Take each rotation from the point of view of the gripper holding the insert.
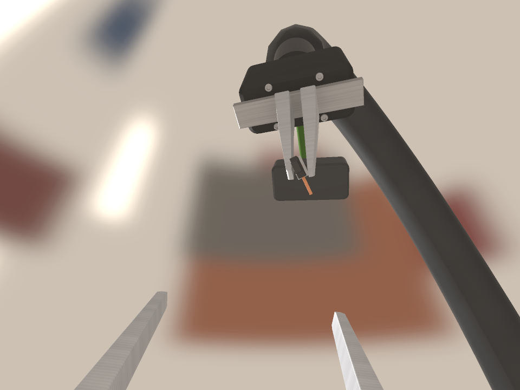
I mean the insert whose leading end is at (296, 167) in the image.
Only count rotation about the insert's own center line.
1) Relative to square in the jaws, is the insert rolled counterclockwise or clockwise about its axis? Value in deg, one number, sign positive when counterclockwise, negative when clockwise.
-17
